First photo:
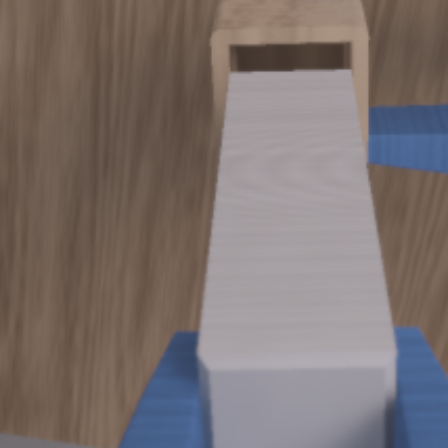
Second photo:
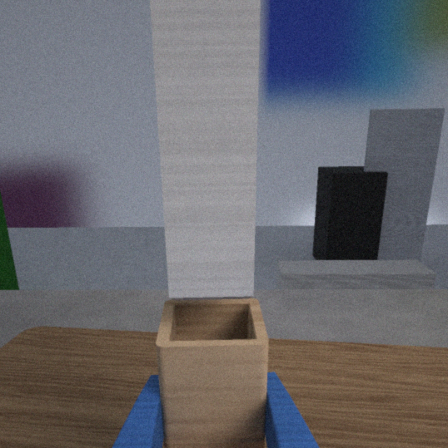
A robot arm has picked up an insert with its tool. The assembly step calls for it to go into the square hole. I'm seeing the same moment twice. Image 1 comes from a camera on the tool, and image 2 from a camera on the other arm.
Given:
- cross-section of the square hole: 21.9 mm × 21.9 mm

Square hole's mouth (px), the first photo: (291, 101)
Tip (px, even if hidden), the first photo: (291, 124)
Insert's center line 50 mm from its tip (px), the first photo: (294, 273)
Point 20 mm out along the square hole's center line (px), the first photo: (292, 147)
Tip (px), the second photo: (211, 285)
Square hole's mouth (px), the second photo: (211, 319)
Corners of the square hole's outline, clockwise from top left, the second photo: (174, 304), (248, 302), (255, 338), (168, 340)
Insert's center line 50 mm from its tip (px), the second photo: (206, 74)
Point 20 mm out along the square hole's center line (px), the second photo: (210, 250)
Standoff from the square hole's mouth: 10 mm
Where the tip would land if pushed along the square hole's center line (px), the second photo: (211, 319)
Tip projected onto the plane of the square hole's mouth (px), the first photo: (291, 101)

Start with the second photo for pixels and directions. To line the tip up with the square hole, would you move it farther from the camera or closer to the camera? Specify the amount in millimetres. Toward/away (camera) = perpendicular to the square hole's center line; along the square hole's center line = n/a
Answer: 0 mm
